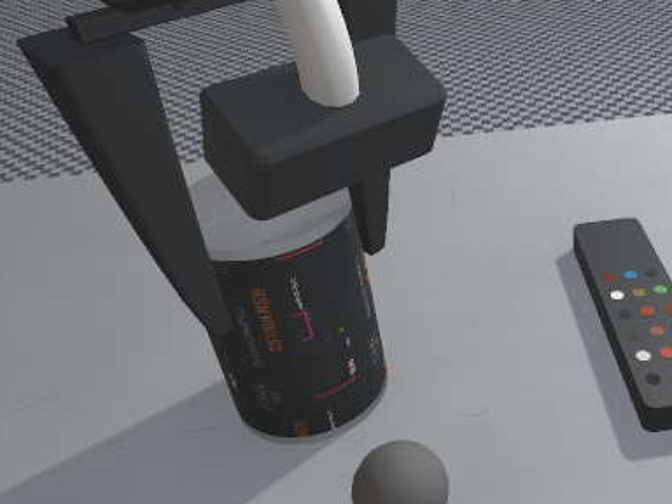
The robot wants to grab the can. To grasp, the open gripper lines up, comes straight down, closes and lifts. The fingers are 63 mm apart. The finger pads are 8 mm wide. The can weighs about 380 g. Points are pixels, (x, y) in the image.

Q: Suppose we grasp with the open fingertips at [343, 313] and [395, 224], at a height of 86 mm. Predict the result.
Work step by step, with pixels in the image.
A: Way in: clear.
Between the pads: nothing. They close 6 mm to the side of it.
Answer: The fingers miss it, and close on air.
